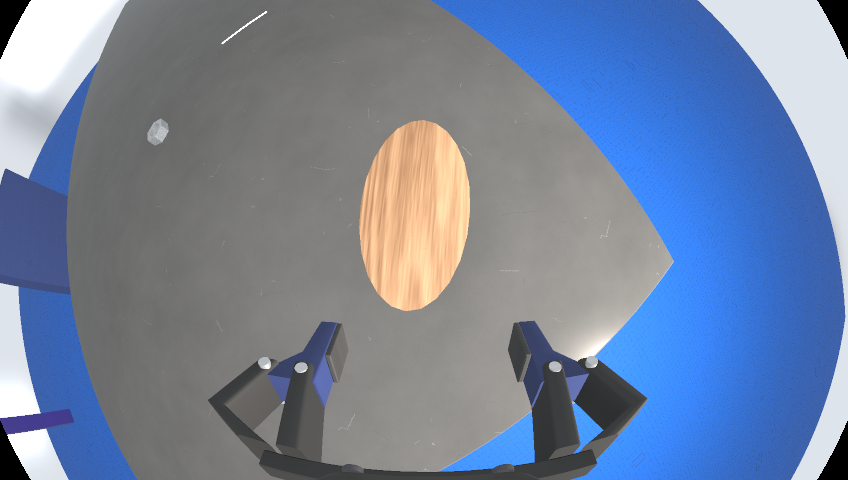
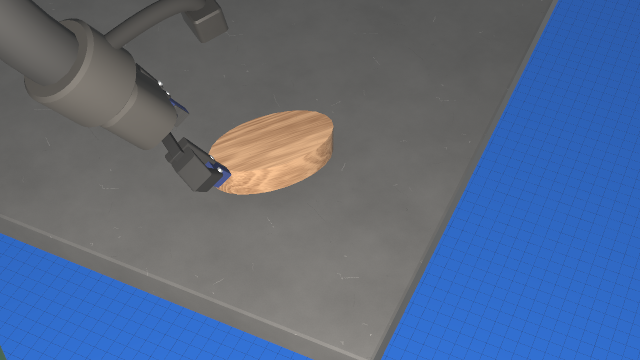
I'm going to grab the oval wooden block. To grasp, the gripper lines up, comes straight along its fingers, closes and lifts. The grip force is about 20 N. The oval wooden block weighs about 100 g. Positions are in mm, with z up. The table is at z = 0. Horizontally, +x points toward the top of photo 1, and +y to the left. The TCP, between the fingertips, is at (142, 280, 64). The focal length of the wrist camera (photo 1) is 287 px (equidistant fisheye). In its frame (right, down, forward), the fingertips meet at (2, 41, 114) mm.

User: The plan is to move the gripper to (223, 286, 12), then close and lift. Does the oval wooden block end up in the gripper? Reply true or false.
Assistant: true
